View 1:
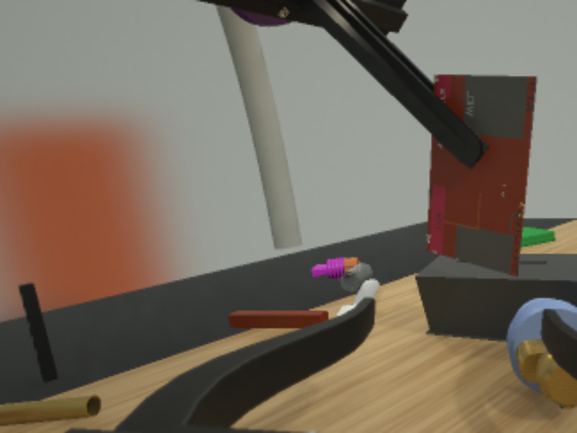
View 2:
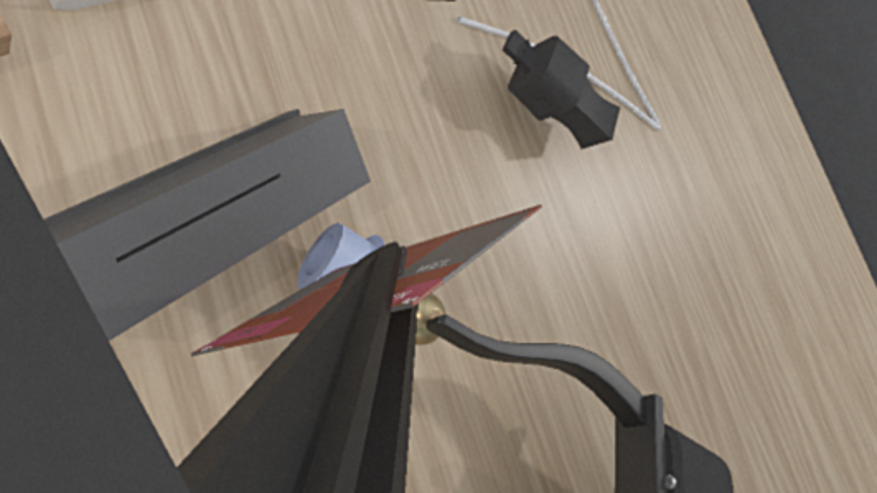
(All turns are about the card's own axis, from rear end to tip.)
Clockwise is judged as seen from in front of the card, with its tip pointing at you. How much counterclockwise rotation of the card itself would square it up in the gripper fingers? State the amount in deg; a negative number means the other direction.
-8
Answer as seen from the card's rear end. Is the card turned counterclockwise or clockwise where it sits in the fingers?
Clockwise
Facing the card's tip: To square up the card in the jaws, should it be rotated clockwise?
Yes
